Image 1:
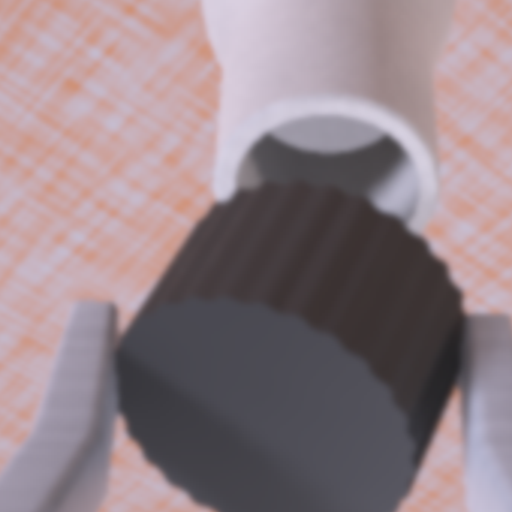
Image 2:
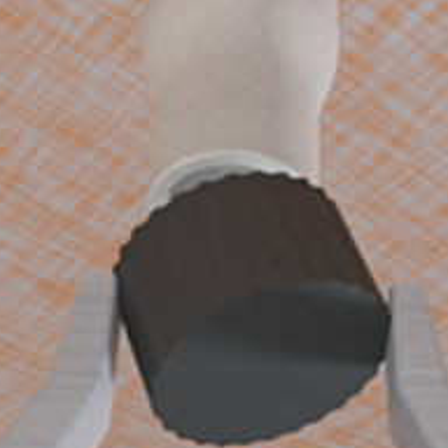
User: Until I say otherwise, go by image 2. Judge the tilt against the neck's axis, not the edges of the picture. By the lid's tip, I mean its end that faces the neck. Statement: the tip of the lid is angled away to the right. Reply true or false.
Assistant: false
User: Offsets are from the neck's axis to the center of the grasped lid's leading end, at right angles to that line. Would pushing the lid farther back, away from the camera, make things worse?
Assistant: No
